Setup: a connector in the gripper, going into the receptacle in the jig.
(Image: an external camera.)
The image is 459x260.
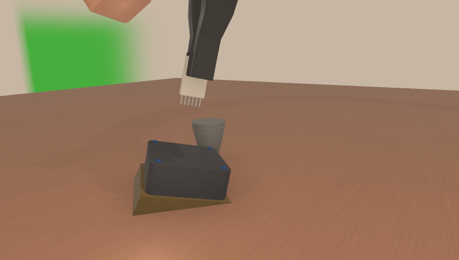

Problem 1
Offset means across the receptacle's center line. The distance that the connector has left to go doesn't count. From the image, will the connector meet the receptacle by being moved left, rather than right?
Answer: No
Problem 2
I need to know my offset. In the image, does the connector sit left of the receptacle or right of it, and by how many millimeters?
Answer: Left of it, 4.0 mm
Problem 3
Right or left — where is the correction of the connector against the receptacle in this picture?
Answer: Right
